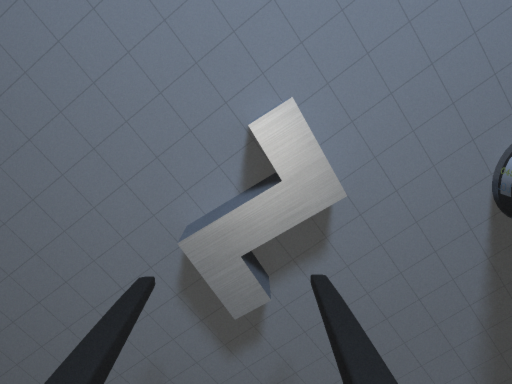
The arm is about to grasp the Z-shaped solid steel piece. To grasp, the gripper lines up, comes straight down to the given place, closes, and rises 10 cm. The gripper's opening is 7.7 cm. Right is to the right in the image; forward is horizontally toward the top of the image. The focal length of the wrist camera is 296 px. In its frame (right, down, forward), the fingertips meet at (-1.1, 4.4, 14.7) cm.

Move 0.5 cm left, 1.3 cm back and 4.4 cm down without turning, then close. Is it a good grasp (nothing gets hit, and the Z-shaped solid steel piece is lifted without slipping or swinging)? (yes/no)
no

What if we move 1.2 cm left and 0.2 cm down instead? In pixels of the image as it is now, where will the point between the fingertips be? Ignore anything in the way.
(209, 277)

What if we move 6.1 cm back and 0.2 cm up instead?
(235, 380)

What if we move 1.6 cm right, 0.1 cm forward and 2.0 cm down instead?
(263, 258)

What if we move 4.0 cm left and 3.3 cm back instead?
(158, 335)

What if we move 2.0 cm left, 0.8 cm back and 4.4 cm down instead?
(205, 252)

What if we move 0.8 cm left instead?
(217, 279)
